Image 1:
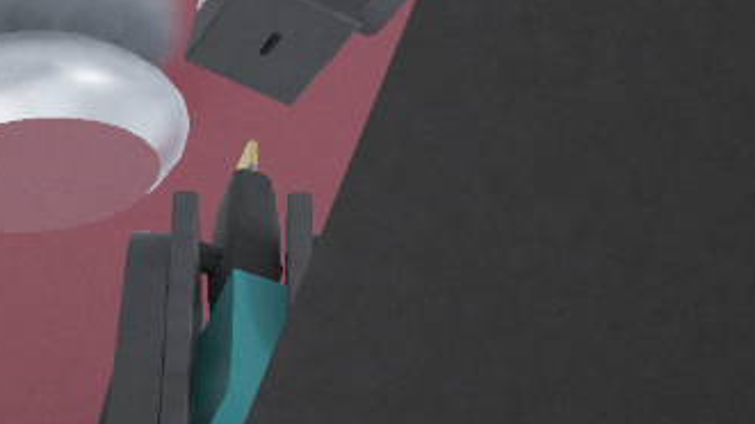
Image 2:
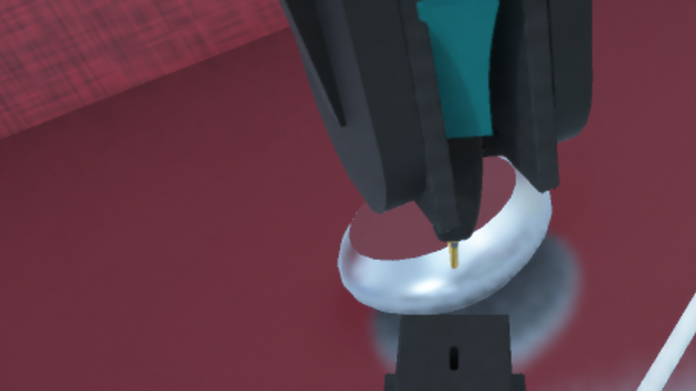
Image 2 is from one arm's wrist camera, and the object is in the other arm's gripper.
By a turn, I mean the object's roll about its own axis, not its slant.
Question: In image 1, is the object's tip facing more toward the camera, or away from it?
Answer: Away

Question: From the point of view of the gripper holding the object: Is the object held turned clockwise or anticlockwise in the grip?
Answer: Clockwise
